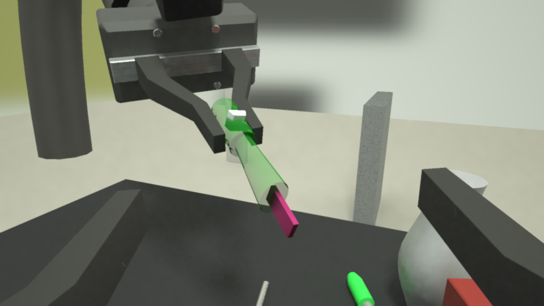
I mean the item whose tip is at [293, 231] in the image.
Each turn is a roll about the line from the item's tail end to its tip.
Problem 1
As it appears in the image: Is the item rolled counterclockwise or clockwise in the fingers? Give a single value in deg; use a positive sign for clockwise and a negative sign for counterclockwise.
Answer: 12.4

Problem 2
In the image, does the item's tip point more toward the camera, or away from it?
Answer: Toward
